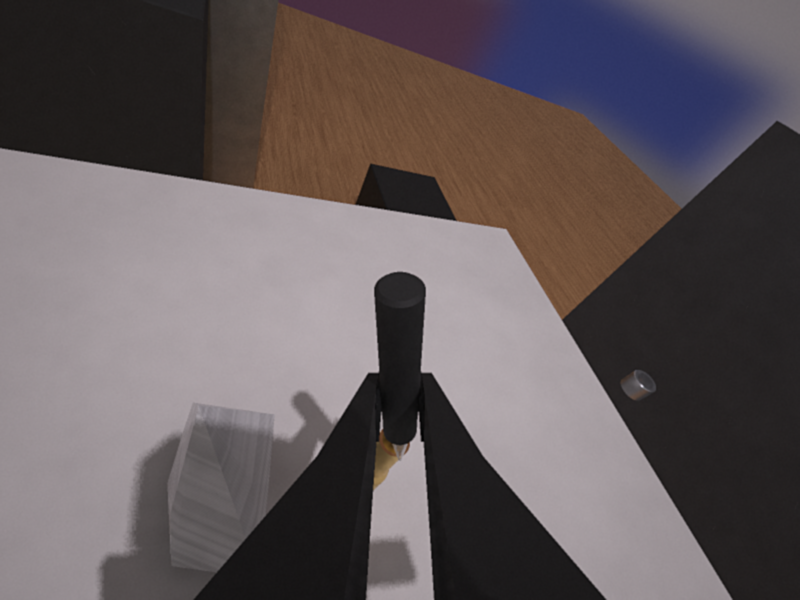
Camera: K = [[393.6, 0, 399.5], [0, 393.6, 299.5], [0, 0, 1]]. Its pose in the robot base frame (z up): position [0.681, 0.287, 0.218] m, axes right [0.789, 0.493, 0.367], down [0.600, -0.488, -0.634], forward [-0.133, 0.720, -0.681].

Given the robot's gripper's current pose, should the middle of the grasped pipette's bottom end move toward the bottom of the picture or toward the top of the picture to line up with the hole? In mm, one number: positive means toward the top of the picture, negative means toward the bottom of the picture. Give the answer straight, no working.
10.9

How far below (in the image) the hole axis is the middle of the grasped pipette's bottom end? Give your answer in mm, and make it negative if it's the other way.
10.9

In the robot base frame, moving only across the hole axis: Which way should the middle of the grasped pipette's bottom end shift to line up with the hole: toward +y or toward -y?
+y

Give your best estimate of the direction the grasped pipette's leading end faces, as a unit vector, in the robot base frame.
[0.33, 0.17, -0.93]

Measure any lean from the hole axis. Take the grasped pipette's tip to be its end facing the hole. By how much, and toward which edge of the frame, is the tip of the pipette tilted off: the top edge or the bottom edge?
2° toward the bottom edge

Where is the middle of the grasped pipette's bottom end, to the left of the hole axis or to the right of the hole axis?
left

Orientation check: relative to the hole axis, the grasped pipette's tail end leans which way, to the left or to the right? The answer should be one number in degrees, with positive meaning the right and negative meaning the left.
-22

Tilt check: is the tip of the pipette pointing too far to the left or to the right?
right

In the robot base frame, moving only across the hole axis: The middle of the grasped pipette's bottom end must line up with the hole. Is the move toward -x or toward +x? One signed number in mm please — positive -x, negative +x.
4.8

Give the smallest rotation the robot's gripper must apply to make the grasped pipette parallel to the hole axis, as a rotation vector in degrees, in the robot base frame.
[-10, 19, 0]
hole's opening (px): [394, 439]
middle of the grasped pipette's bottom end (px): [400, 458]
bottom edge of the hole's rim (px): [394, 453]
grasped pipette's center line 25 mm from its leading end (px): [400, 427]
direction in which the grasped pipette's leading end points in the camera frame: [0.00, 0.71, 0.71]
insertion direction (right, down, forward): [-0.37, 0.63, 0.68]
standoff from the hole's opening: 8.6 mm
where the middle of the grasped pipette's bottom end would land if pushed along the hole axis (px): [391, 466]
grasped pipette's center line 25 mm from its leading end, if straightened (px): [427, 431]
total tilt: 22°
